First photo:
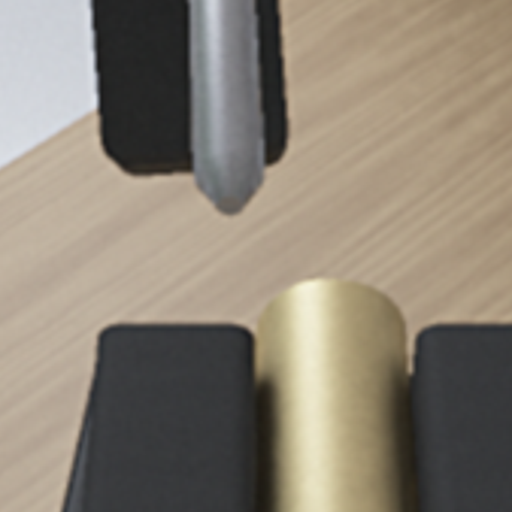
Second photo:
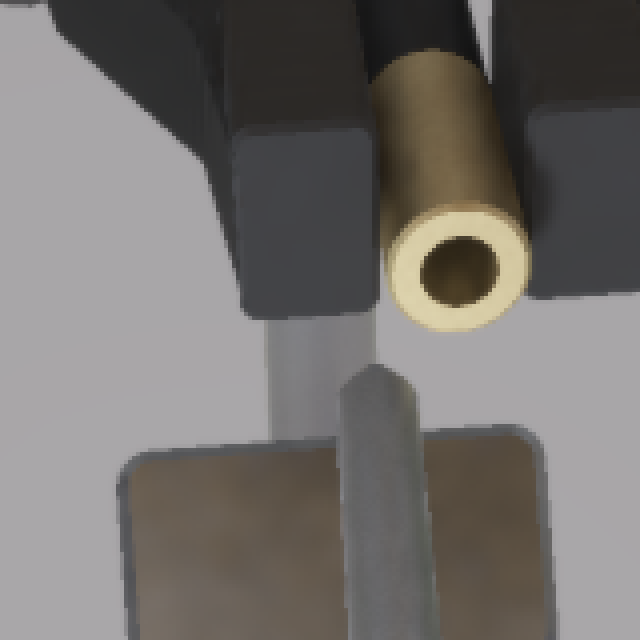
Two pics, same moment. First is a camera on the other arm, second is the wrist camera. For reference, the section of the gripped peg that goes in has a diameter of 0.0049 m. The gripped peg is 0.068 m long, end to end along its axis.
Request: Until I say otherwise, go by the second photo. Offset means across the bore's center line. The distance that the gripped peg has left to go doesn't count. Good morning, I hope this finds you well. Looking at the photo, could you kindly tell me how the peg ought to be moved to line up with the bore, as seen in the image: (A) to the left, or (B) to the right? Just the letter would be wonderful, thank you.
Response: B

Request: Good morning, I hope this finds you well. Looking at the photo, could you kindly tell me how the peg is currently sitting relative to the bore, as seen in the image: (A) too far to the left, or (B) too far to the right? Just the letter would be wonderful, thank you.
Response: A

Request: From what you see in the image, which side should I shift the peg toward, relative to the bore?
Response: The right

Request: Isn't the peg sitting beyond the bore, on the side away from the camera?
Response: No

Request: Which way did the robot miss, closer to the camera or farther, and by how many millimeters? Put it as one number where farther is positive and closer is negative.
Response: -1.5 mm

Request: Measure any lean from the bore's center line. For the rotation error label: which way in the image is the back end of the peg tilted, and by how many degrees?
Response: Left, 2°

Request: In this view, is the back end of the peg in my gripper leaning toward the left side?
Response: Yes

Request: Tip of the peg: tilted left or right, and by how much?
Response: Right by 2°
